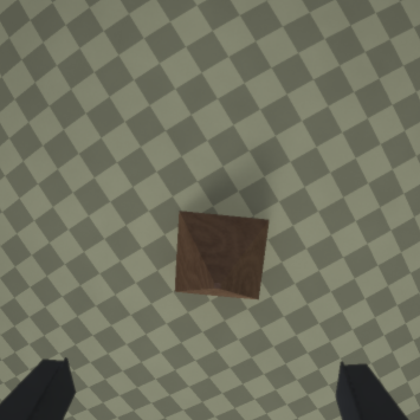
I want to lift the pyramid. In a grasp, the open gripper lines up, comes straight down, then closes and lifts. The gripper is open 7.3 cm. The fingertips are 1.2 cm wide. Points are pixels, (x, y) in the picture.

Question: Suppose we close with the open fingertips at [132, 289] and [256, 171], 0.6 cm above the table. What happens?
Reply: It slips out of the fingers as they lift.
